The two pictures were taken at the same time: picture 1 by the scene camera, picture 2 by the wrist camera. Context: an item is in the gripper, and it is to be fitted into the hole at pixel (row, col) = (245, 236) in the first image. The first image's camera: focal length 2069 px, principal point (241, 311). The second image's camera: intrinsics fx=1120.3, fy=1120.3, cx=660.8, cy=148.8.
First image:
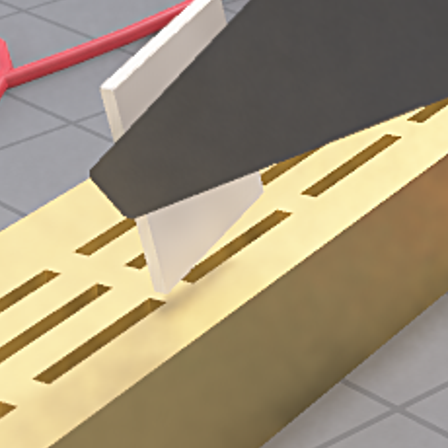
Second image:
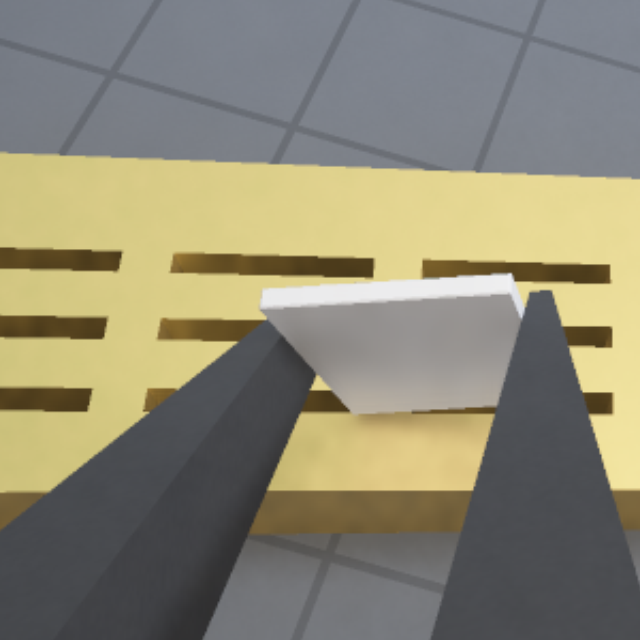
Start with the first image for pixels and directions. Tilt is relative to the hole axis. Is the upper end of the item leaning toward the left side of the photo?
Yes

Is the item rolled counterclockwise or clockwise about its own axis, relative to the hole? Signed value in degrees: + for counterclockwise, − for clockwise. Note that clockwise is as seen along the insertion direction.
0

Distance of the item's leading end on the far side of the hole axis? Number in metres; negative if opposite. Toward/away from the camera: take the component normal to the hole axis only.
-0.0065

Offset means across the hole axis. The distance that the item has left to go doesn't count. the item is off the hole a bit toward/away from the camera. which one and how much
toward, 6.5 mm

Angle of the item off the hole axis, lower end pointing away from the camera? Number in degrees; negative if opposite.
+9

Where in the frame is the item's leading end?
(210, 241)

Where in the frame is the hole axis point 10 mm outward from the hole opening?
(232, 179)

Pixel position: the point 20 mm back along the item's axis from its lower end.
(180, 117)

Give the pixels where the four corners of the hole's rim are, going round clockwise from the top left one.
(176, 279), (276, 209), (293, 213), (193, 283)

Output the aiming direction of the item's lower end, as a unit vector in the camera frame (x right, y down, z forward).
[0.19, 0.78, 0.60]

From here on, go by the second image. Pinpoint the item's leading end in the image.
(454, 400)

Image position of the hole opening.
(514, 403)

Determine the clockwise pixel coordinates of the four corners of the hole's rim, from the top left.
(413, 391), (613, 392), (613, 414), (411, 413)

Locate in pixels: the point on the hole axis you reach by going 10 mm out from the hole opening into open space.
(518, 376)

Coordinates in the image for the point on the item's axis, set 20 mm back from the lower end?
(414, 337)

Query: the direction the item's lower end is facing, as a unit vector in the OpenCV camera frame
[0.05, 0.52, 0.85]

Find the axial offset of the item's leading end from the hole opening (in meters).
0.0039

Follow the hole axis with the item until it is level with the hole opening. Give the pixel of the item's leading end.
(454, 410)

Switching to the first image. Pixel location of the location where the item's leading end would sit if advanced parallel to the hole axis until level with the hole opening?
(212, 267)

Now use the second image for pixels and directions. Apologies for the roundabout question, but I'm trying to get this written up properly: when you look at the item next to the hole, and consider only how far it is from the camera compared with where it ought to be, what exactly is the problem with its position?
It's too close to the camera

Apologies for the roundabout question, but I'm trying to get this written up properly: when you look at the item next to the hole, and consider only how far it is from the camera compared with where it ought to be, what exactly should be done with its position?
Move it farther from the camera

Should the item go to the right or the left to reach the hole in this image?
The right
